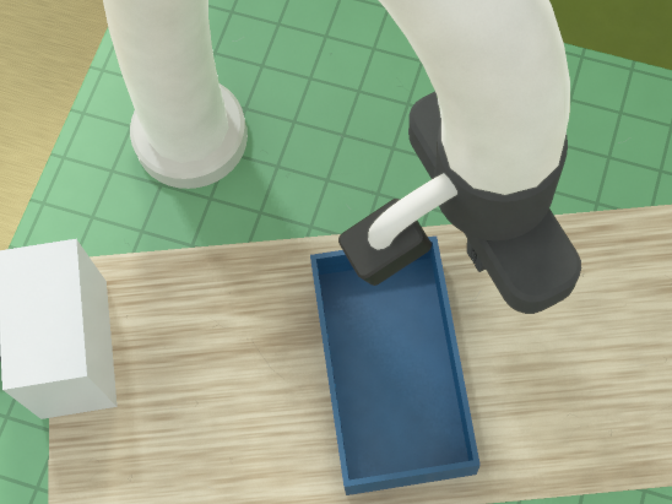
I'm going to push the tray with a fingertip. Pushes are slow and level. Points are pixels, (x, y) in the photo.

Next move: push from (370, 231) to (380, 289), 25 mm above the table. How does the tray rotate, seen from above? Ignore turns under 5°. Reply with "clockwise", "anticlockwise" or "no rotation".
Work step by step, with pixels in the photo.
In the photo, it goes mostly down.
The center of mass is at (392, 365). Projected to the push's height, it's at (392, 360).
The push's line passes through the center of mass.
Pushing down, through the center of mass, slides it with almost no turn.
Answer: no rotation
